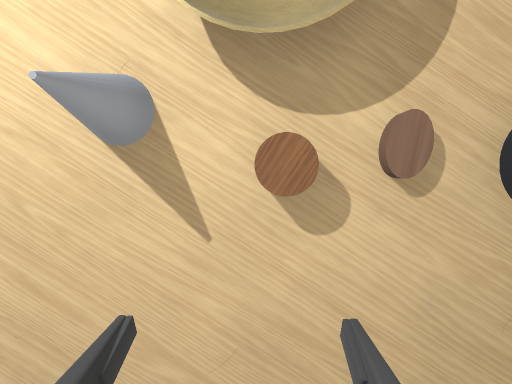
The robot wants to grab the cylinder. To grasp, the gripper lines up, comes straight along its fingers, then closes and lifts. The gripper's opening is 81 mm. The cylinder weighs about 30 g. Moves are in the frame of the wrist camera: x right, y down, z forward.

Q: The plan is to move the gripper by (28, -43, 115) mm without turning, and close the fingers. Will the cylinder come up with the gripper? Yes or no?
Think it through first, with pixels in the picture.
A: Open fingertips: (231, 204) and (333, 204)
Their height above the table: 10 mm
Way in: clear.
Between the pads: nothing. They close 4 mm to the side of it.
Answer: No
